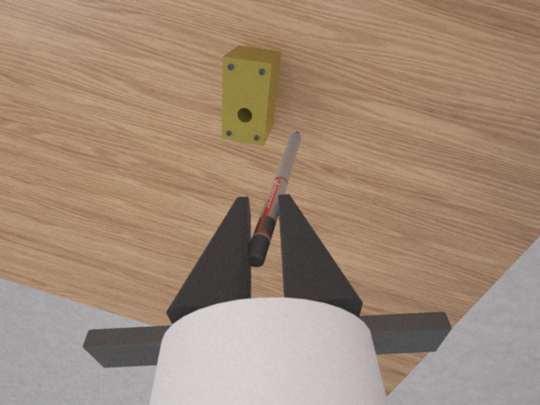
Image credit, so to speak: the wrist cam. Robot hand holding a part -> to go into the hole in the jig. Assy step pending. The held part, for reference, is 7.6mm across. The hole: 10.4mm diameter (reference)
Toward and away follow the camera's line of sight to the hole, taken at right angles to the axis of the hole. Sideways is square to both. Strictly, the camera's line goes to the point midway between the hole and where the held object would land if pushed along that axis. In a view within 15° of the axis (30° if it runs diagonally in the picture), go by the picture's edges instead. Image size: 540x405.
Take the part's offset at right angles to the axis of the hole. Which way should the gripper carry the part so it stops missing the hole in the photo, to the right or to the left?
It should carry it to the left.

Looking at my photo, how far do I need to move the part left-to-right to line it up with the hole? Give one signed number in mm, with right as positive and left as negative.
-36 mm
